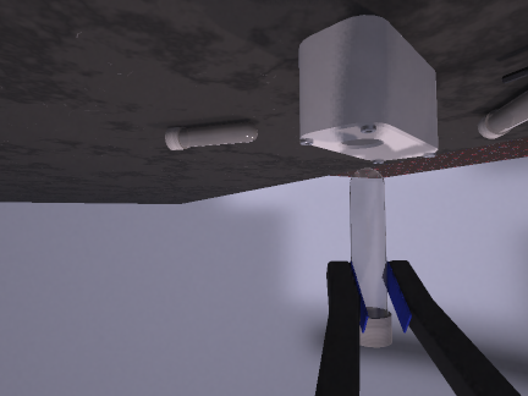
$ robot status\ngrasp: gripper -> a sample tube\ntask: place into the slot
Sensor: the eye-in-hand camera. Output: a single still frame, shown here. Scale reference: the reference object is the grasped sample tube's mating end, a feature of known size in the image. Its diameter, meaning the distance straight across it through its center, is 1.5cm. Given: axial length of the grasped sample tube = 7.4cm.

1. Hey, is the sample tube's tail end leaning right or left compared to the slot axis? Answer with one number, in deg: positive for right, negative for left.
0.0
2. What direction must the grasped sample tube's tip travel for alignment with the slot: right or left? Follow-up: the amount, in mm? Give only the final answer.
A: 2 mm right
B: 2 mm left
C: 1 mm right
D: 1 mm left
B
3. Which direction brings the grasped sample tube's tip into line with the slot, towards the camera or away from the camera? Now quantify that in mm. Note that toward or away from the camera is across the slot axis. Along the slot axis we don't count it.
Can't tell exactly from this view: probably between 7 mm towards and 4 mm away. A closer look or another angle would help.
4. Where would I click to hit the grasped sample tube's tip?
(366, 168)
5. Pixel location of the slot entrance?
(360, 144)
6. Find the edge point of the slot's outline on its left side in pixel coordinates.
(340, 145)
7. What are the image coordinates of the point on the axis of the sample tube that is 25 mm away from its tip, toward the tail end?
(367, 225)
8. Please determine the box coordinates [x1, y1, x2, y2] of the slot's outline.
[341, 139, 381, 148]
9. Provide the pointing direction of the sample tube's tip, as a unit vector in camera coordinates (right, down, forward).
[-0.01, -1.00, 0.05]
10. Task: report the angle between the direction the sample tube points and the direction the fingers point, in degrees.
53.7
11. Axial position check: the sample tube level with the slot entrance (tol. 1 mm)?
no
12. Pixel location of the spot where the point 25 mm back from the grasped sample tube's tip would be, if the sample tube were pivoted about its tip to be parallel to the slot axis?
(367, 225)
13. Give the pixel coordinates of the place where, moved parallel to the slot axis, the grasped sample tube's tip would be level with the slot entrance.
(365, 143)
